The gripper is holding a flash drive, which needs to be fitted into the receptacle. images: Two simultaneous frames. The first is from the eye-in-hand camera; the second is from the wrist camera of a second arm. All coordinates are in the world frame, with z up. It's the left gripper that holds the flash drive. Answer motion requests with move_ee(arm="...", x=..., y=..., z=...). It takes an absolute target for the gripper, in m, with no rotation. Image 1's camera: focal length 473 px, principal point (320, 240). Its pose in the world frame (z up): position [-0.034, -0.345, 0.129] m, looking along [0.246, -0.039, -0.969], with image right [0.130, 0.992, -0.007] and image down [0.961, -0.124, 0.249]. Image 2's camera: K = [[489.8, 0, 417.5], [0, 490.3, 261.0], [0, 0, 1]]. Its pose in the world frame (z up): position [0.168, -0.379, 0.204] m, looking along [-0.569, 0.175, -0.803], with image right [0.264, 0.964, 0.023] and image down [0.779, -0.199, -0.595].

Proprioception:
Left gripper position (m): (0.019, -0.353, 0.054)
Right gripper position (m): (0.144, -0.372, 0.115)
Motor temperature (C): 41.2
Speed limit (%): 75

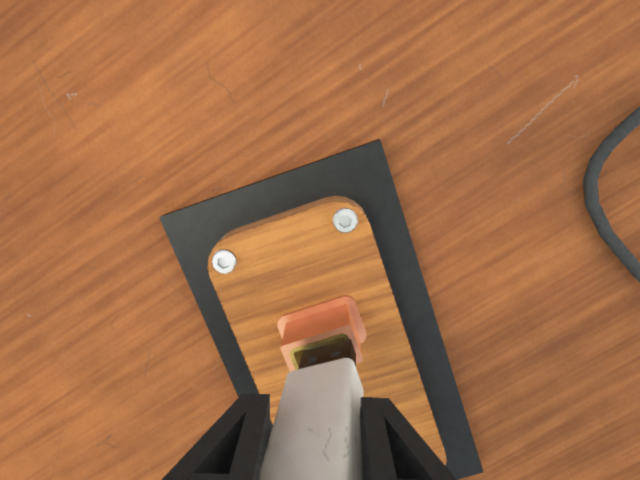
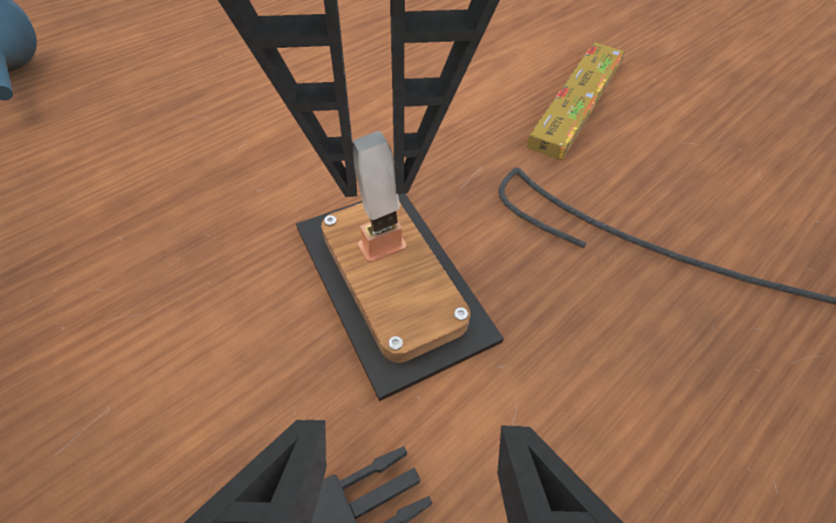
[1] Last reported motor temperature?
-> 41.2 C

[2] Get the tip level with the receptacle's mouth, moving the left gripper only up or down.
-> move_ee(arm="left", x=0.019, y=-0.353, z=0.053)
